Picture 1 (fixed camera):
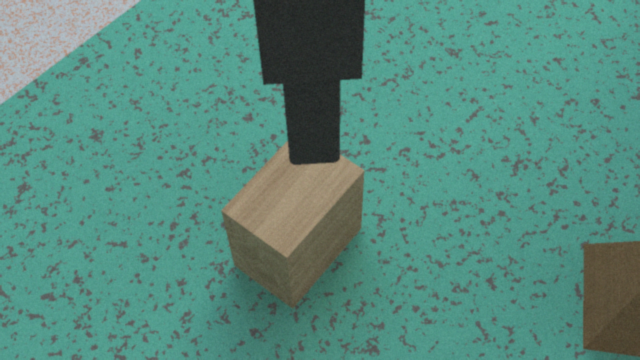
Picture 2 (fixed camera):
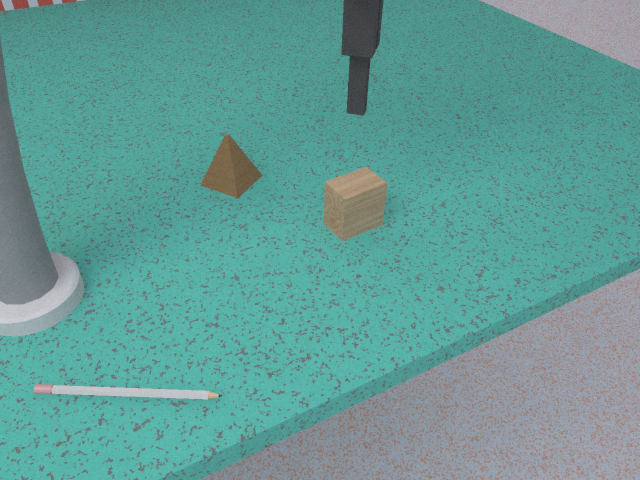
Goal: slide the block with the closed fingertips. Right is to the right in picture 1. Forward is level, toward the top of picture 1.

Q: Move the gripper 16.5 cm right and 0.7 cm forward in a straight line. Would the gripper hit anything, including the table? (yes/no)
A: no
